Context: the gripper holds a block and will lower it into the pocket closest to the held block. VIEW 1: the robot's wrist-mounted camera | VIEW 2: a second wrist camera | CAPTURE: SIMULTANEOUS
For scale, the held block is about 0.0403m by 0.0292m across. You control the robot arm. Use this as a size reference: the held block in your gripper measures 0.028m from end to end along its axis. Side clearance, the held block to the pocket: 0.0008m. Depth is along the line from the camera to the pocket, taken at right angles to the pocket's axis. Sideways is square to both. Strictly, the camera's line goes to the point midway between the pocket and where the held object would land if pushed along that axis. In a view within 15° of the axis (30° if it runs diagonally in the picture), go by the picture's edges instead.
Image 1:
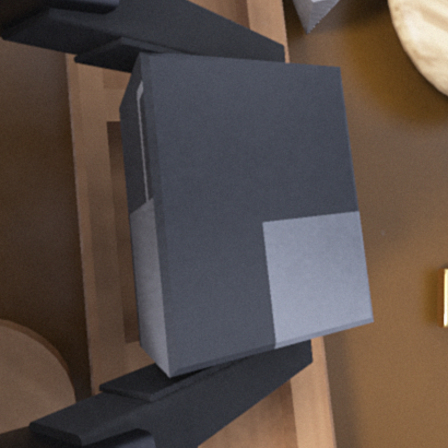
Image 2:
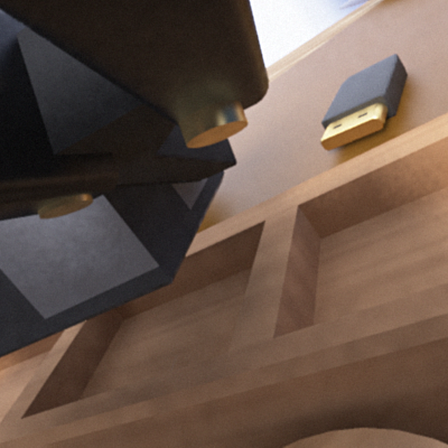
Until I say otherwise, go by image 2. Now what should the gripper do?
It's lined up and straight, so slide it straight in.
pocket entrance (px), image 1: (200, 221)
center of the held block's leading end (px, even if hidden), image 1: (215, 215)
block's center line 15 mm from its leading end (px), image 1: (240, 207)
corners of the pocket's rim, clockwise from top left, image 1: (106, 121), (260, 121), (282, 308), (125, 343)
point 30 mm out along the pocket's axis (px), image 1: (247, 206)
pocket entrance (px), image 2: (147, 315)
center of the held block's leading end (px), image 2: (110, 268)
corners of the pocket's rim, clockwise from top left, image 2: (102, 294), (265, 219), (228, 352), (20, 419)
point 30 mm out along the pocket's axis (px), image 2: (32, 175)
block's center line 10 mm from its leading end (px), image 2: (72, 222)
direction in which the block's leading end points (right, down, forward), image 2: [0.58, 0.79, 0.22]
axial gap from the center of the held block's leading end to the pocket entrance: 10.4 mm
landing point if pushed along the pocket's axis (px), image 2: (148, 314)
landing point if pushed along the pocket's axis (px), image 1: (201, 220)
